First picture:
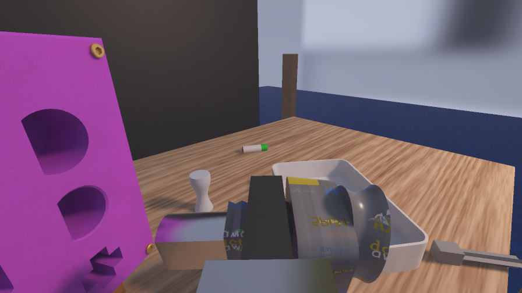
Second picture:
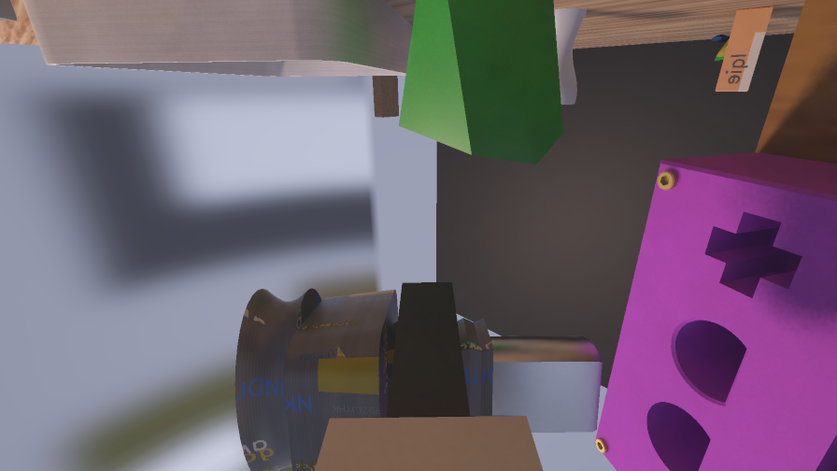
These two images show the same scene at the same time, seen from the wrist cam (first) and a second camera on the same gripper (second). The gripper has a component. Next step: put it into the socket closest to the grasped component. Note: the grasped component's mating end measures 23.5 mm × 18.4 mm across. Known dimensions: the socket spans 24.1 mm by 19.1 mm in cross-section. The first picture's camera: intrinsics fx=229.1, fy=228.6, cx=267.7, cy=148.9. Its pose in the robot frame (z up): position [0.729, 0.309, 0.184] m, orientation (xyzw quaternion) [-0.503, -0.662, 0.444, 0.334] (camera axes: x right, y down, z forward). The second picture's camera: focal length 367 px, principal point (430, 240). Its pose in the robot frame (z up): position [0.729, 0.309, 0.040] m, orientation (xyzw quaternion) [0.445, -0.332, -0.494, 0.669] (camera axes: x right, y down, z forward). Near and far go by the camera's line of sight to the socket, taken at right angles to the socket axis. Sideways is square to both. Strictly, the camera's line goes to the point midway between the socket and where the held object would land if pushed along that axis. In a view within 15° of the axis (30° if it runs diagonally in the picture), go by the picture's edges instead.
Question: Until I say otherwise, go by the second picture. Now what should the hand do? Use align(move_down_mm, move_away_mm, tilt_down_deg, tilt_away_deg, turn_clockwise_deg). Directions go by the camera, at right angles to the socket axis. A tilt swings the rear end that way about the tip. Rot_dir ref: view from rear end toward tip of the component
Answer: align(2.7, 4.3, 13, -12, 12)
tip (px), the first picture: (166, 242)
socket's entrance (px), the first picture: (82, 213)
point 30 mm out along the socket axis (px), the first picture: (135, 225)
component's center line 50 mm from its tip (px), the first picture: (285, 238)
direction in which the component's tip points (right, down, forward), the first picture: [-1.00, 0.02, -0.02]
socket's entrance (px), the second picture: (709, 361)
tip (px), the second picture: (588, 381)
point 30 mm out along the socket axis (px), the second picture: (628, 382)
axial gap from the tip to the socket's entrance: 45 mm
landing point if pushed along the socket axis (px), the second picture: (716, 348)
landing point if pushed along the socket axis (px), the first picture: (84, 222)
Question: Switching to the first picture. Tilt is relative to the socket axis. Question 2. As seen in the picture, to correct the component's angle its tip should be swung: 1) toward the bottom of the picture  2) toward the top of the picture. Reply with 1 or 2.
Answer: 2
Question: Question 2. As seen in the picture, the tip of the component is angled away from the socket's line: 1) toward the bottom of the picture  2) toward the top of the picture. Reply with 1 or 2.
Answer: 1
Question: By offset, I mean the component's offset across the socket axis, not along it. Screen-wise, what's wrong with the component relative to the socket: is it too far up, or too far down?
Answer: It's too far down on the screen.
